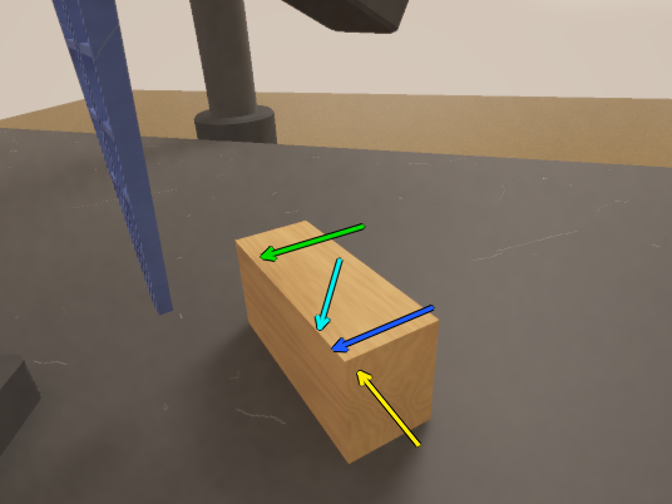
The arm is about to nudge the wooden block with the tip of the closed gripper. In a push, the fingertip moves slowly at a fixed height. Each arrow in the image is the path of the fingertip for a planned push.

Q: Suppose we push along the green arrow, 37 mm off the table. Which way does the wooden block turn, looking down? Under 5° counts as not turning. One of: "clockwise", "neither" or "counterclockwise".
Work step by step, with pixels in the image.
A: The push goes from (362, 226) to (263, 256).
In the image, it goes mostly left.
The center of mass is at (323, 321). Projected to the push's height, it's at (321, 285).
The push's line passes above the center of mass.
Pushing left, above the center of mass, turns it counterclockwise.
Answer: counterclockwise
